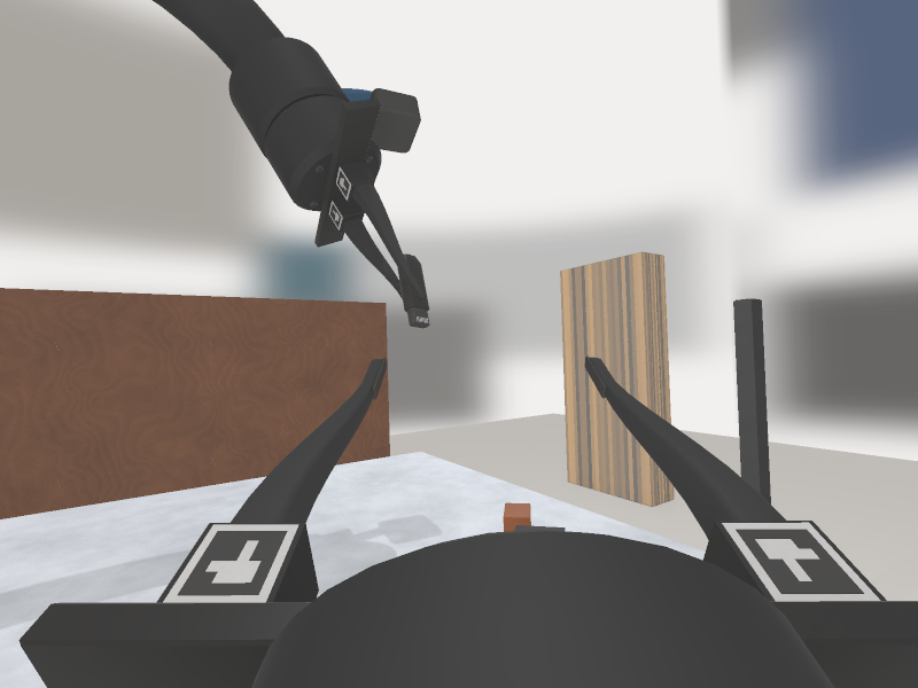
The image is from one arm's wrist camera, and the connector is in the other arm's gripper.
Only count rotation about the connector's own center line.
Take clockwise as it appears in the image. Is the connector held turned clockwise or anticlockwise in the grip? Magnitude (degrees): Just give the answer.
Clockwise, 18°
